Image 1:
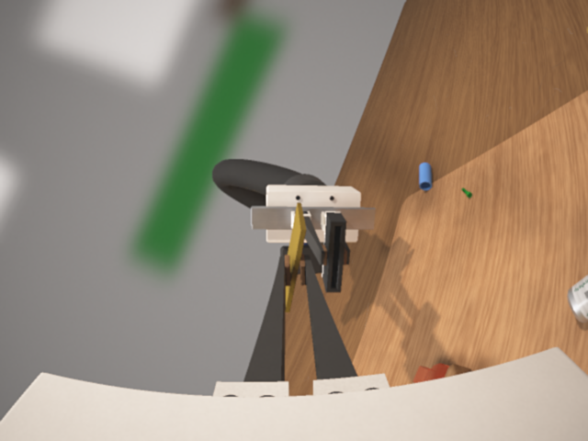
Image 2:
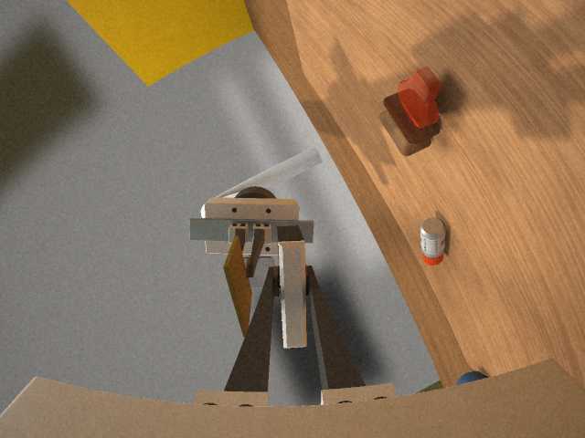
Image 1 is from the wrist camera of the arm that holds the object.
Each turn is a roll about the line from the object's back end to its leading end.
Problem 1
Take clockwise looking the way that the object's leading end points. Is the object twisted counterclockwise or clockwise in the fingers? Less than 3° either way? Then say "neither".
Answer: clockwise
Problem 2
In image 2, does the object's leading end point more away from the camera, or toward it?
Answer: toward
